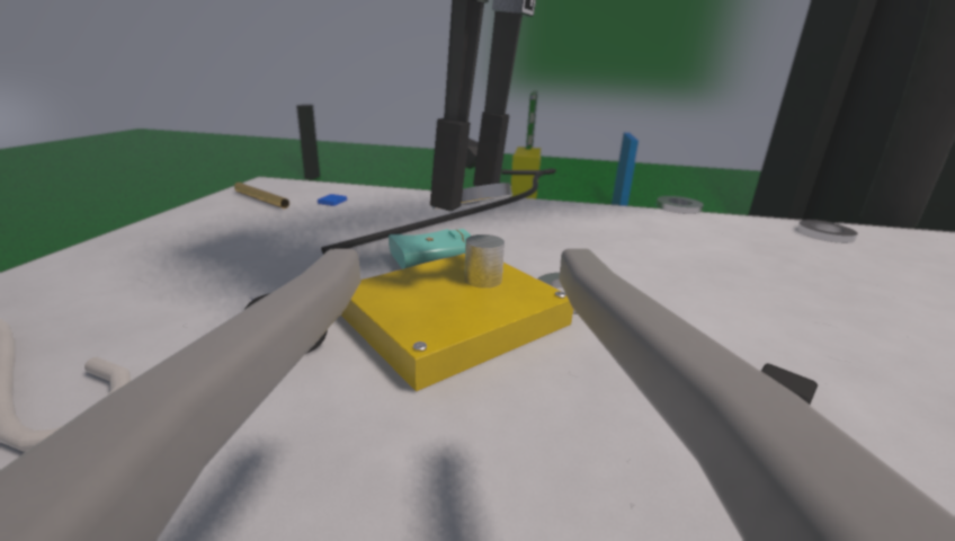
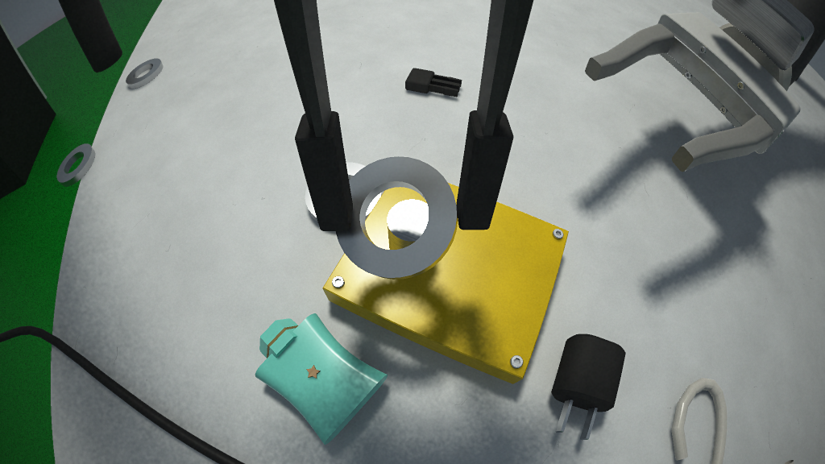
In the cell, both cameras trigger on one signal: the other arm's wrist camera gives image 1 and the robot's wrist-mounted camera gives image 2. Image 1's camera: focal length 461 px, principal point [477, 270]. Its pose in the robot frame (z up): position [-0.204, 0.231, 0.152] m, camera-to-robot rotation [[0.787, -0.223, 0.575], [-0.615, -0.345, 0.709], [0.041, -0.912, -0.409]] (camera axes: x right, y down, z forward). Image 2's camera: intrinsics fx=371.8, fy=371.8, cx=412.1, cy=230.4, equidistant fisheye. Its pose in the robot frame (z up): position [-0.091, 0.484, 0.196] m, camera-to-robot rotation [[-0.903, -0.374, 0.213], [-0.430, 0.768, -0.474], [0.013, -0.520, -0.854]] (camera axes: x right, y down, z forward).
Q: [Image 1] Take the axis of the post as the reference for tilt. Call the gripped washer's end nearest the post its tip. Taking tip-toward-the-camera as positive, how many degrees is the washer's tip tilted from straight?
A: 18 degrees

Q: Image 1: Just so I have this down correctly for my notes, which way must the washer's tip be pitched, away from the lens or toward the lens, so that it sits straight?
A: Away

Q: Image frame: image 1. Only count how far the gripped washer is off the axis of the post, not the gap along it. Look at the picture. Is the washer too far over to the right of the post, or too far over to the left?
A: left

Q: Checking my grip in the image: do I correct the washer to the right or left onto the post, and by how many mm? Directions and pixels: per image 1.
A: Right, 7.8 mm

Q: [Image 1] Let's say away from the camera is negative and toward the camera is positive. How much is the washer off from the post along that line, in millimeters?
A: -9.8 mm

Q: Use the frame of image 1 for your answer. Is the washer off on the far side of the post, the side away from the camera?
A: Yes

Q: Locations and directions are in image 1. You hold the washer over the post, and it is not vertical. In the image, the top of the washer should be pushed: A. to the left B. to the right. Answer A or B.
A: B
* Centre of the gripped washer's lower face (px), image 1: [472, 202]
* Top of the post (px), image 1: [485, 240]
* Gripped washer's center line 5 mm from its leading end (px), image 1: [470, 193]
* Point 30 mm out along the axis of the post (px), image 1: [487, 185]
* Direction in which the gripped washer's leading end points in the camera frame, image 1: [0.17, 0.98, 0.10]
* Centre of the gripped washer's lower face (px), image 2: [397, 219]
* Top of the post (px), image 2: [412, 219]
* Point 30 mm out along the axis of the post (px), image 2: [413, 172]
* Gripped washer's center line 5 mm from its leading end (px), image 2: [394, 215]
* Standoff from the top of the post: 0.0176 m
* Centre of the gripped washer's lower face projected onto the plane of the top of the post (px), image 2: [398, 243]
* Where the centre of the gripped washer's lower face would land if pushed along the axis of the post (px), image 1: [470, 234]
